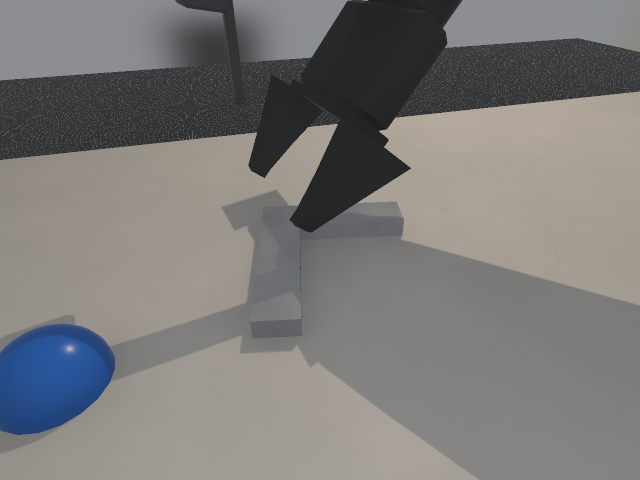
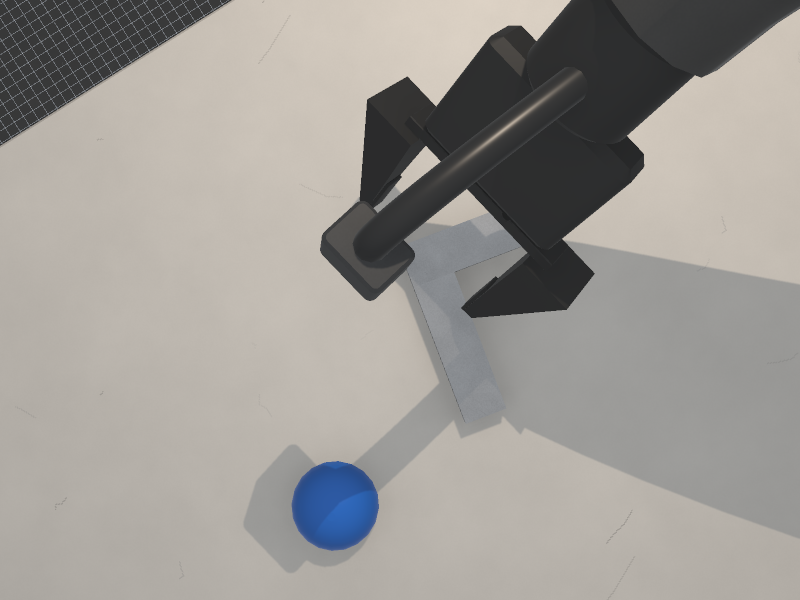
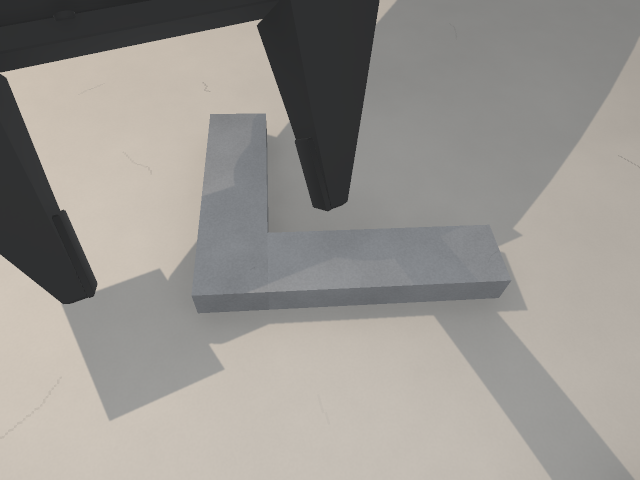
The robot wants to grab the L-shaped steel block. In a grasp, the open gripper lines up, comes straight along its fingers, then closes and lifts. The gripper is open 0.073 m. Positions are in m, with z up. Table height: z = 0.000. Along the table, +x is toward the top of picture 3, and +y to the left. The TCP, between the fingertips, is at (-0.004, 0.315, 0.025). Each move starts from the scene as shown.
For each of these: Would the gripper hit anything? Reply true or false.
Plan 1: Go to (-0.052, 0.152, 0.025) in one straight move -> false
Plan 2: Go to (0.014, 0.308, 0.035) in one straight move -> false
